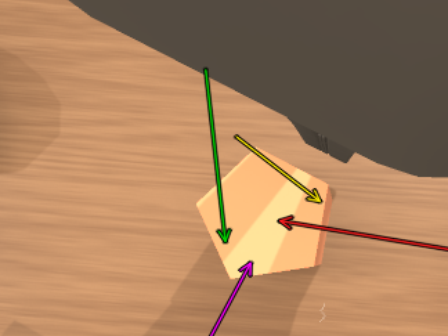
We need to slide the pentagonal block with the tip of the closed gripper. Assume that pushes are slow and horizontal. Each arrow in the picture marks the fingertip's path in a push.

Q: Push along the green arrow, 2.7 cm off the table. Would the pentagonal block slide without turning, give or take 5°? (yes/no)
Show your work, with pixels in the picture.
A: The push goes from (205, 69) to (225, 241).
In the picture, it goes mostly down.
The center of mass is at (275, 220).
The push's line passes left of the center of mass.
Pushing down, left of the center of mass, turns it counterclockwise.
Answer: no
